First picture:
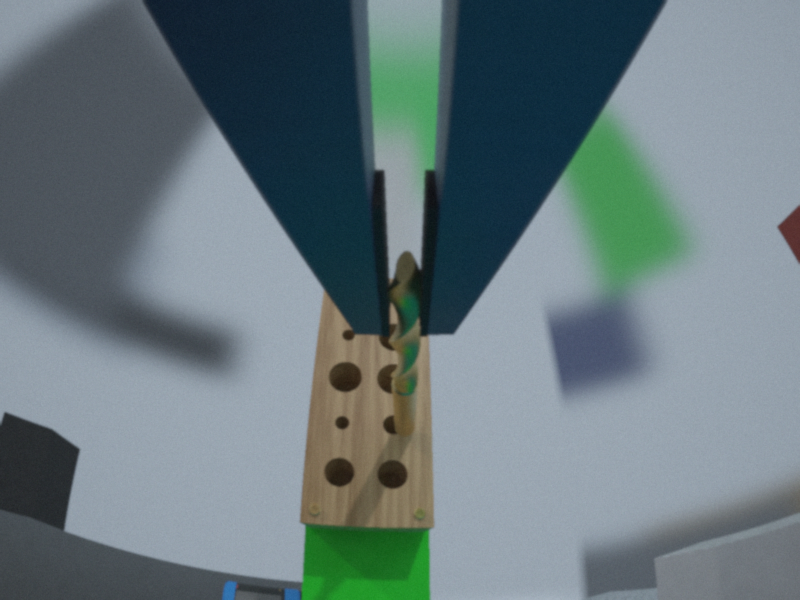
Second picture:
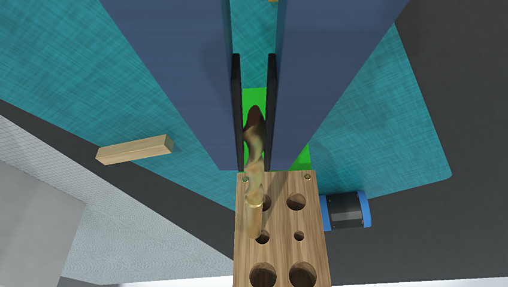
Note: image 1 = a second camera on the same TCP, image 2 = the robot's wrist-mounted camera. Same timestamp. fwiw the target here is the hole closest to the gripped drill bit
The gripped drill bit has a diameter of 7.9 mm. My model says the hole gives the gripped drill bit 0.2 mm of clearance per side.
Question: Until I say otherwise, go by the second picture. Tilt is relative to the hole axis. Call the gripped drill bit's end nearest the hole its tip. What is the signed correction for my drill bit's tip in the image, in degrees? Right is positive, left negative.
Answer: 5°
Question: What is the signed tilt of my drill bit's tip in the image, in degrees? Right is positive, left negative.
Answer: -5°
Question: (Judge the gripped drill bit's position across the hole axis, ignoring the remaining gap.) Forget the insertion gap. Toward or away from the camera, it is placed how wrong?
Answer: Too far away from the camera
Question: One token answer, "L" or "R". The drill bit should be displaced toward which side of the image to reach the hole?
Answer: R
